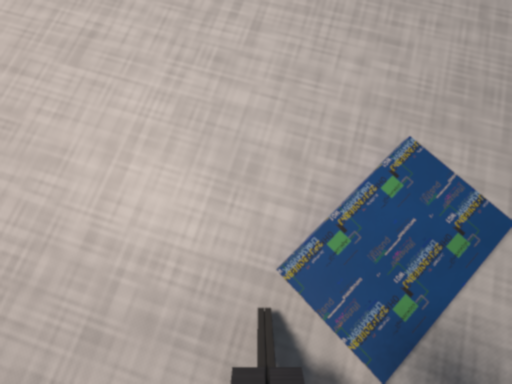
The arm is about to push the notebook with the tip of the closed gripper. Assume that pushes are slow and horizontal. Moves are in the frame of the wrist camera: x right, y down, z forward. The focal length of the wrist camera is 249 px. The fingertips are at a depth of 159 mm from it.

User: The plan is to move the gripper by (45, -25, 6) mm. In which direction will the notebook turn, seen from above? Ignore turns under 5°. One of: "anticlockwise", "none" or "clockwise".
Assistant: none

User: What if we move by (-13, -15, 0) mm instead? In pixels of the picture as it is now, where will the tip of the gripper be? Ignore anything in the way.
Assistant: (244, 300)
